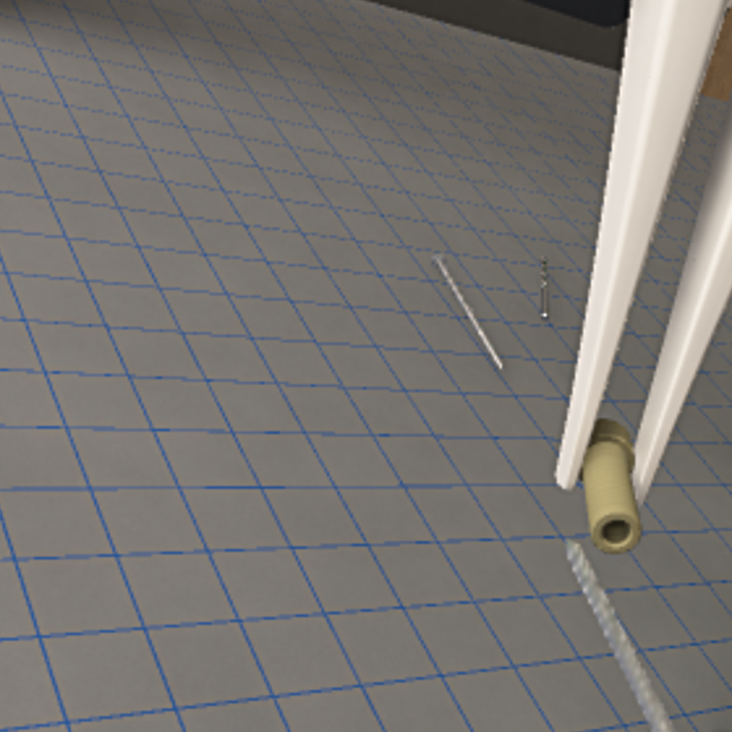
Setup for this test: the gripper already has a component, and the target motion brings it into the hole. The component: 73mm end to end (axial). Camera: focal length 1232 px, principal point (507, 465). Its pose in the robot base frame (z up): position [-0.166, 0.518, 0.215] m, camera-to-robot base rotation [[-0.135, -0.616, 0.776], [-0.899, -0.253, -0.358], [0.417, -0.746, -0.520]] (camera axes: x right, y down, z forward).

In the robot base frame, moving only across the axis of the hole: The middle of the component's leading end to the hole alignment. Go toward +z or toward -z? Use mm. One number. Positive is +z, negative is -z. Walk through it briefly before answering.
Move to the right ≈ 8.4 mm, along [-0.10, -0.83, 0.54]
Move away from the viewer ≈ 2.6 mm, along [-0.20, -0.52, -0.83]
z: 8.4 × 0.54 + 2.6 × -0.83 = 2.4 mm
=> 2.4
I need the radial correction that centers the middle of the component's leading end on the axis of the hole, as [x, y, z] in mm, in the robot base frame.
[-1.3, -8.4, 2.4]
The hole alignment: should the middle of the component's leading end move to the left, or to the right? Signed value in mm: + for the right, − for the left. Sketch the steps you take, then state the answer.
Tip at (567, 539), hole at (616, 533)
Gap along the axis ≈ 4.2 mm
Pushed straight in, it lands at (566, 526)
Its miss has a component of 48.5 px to the left
Scale that way ≈ 5.77 px/mm
Offset = 48.5 / 5.77 = 8.4 mm
=> 8.4
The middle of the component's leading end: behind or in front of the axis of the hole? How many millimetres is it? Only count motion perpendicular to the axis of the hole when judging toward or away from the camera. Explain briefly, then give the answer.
Tip at (567, 539), hole at (616, 533)
Gap along the axis ≈ 4.2 mm
Pushed straight in, it lands at (566, 526)
Its miss has a component of 12.9 px toward the viewer
Scale that way ≈ 4.93 px/mm
Offset = 12.9 / 4.93 = 2.6 mm
=> In front, 2.6 mm
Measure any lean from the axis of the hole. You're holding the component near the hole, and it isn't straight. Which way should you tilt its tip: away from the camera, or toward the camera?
toward
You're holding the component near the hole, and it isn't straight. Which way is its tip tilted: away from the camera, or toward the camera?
away
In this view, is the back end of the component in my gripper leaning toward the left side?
No
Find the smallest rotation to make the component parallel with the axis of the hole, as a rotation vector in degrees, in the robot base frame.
[-2, -8, -7]
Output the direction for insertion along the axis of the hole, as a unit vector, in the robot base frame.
[0.98, -0.19, -0.11]
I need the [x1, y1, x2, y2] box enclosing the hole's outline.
[602, 521, 630, 545]
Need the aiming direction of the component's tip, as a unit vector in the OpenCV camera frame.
[-0.18, -0.39, 0.90]
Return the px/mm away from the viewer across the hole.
4.9
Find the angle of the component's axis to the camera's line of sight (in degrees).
30°
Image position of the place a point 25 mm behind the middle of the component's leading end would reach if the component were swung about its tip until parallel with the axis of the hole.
(576, 625)
